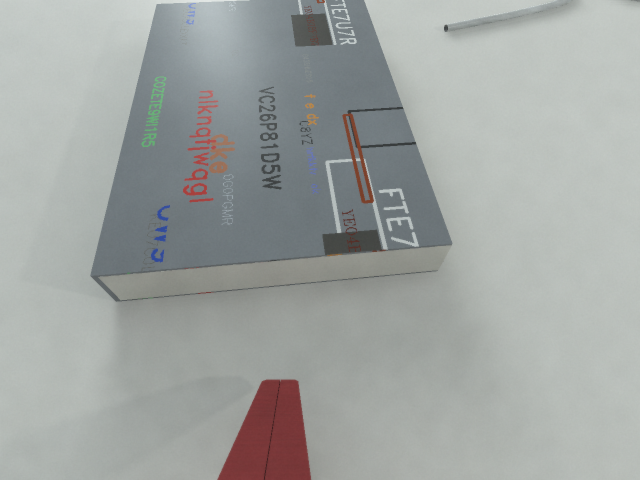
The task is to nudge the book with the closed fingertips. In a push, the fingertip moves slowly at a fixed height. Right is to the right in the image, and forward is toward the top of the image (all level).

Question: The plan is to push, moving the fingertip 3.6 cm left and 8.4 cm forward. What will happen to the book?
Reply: It slides, and turns clockwise by about 15° (seen from above).

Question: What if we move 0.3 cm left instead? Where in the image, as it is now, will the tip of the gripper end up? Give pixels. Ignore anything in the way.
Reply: (270, 384)

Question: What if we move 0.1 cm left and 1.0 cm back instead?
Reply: (276, 418)

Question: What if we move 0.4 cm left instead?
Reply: (267, 384)

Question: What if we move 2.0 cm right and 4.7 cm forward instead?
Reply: (341, 253)
